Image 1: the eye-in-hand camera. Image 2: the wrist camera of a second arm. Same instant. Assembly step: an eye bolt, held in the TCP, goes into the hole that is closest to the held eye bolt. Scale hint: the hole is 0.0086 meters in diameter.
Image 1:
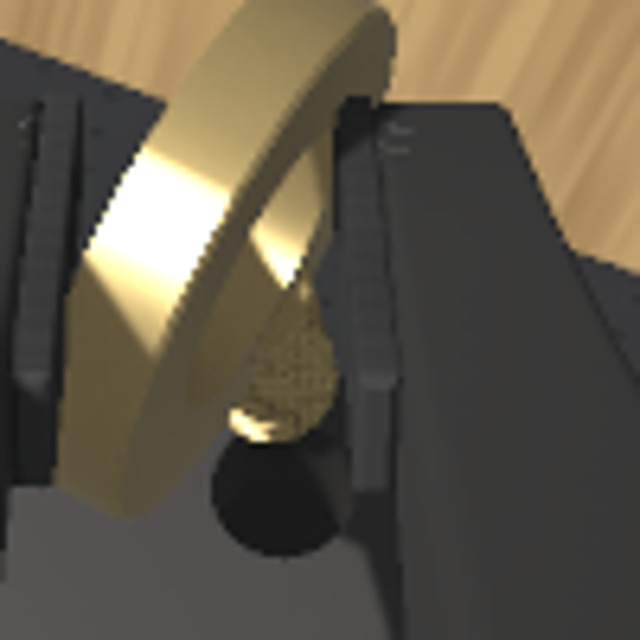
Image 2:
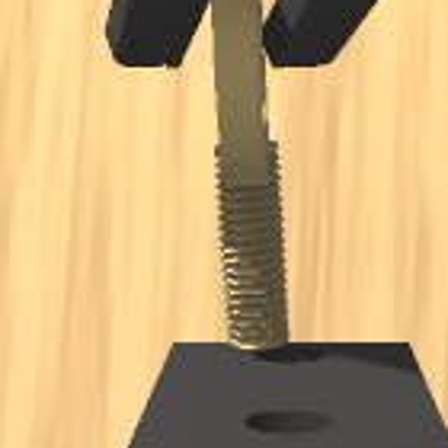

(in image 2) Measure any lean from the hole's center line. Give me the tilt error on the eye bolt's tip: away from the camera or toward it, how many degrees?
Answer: Away from the camera, 7°

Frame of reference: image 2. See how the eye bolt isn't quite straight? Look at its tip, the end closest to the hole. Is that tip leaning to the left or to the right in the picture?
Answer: Right

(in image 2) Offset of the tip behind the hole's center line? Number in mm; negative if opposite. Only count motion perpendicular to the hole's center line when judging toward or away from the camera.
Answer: 5.5

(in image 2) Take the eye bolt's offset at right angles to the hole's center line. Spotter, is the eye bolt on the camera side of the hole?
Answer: No

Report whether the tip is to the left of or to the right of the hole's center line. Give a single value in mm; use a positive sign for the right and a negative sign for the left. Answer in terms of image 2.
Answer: -3.7

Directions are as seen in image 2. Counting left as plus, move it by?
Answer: -3.7 mm
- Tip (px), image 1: (272, 380)
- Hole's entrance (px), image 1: (283, 488)
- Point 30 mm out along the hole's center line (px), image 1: (302, 350)
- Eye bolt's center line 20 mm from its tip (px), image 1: (244, 309)
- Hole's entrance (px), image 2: (289, 355)
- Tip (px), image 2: (258, 341)
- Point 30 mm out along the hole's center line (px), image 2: (289, 100)
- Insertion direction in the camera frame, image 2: [0.00, 0.98, 0.19]
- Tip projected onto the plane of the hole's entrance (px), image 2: (258, 345)
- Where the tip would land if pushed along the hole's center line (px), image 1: (272, 383)

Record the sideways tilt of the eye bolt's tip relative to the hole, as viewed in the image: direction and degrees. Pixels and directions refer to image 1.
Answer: Right, 6°
